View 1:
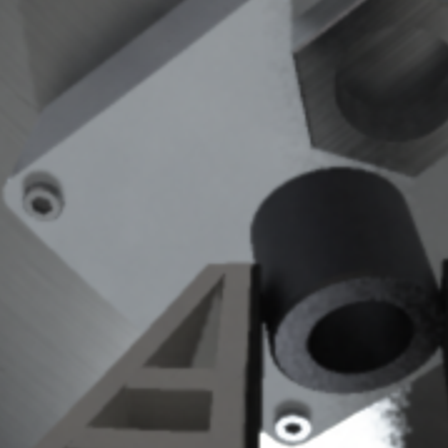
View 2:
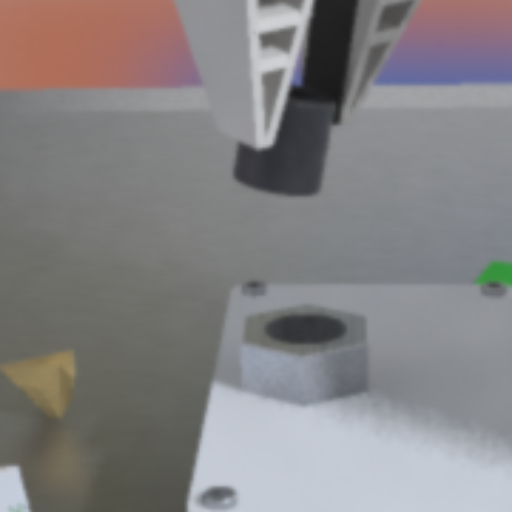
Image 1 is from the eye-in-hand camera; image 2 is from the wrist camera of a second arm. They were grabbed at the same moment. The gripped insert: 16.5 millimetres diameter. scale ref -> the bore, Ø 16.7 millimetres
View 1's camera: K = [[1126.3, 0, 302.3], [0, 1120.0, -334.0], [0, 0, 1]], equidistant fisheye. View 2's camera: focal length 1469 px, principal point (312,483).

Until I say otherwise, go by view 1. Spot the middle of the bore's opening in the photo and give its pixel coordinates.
(399,85)
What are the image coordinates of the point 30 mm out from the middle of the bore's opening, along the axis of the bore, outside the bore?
(423,202)
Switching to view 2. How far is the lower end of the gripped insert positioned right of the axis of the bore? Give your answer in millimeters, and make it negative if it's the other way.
-5.2
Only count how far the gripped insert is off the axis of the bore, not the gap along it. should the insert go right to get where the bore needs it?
yes
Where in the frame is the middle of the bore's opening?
(305,328)
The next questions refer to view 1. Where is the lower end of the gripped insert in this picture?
(330,229)
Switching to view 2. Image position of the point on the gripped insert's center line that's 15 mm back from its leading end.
(290,101)
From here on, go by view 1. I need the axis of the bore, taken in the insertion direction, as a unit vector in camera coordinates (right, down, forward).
[0.00, -0.06, 1.00]
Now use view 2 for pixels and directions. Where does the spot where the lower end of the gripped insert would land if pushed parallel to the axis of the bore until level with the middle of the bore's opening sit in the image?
(279,344)
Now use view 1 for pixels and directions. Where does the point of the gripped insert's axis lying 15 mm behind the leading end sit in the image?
(357,326)
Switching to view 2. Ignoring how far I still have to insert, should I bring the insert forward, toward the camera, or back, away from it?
I should bring it back.
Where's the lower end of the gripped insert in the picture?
(276,182)
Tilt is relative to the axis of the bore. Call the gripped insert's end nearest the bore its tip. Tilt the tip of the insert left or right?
Right
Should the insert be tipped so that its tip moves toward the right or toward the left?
Its tip should move toward the right.
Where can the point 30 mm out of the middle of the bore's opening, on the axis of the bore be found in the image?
(304,181)
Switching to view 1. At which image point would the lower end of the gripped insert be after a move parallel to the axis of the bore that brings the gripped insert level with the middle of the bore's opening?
(323,99)
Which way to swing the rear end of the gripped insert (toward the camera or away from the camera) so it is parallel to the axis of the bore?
Toward
